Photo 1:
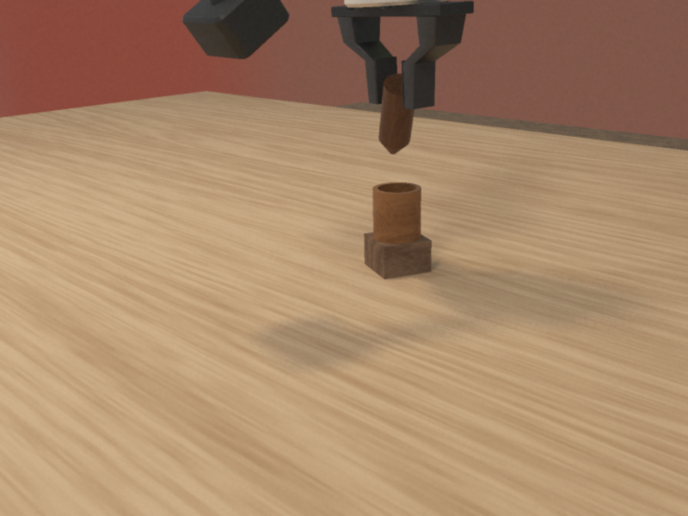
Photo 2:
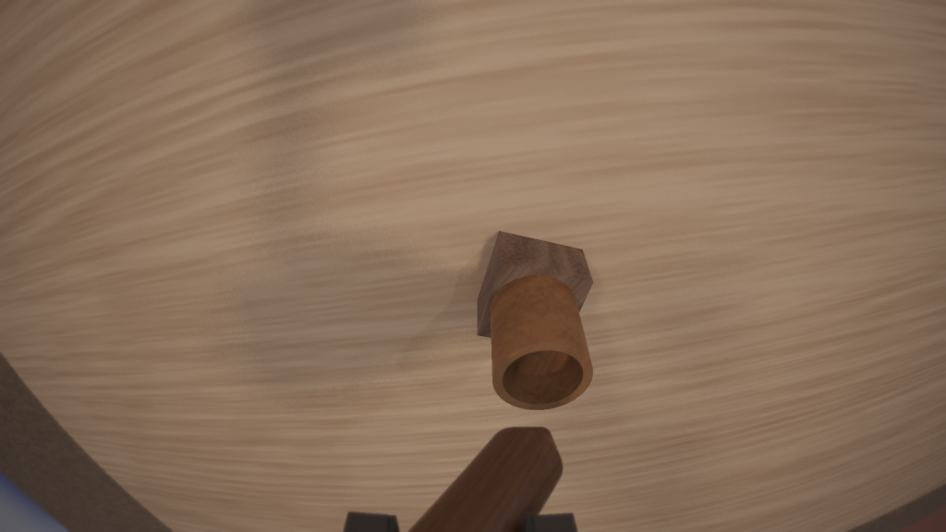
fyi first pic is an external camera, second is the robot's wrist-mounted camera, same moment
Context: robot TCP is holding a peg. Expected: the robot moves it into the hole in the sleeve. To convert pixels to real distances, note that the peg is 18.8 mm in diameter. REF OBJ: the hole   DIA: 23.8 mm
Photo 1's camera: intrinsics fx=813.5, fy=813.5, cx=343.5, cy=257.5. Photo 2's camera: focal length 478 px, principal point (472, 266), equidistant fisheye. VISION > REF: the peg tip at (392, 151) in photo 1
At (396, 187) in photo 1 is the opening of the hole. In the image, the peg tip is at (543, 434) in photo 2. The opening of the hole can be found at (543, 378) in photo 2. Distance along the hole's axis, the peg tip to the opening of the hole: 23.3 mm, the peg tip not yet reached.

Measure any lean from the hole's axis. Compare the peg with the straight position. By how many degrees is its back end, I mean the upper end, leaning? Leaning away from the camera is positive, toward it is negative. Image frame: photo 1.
-33°

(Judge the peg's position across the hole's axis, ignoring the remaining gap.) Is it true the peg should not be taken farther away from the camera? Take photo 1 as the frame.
No

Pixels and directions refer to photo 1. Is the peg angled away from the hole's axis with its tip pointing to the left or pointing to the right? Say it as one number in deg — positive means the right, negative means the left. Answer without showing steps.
-5

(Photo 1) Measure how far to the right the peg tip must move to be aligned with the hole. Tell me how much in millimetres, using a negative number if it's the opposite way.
2.3

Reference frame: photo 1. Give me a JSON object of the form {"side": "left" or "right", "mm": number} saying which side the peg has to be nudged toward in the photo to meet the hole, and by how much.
{"side": "right", "mm": 2.3}
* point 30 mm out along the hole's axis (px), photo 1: (396, 139)
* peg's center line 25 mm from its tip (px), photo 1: (396, 120)
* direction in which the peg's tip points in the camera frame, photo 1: [-0.04, 0.62, 0.78]
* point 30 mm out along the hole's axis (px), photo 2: (553, 466)
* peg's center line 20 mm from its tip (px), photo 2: (508, 482)
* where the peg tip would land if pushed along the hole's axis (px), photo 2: (535, 367)
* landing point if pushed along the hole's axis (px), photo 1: (393, 189)
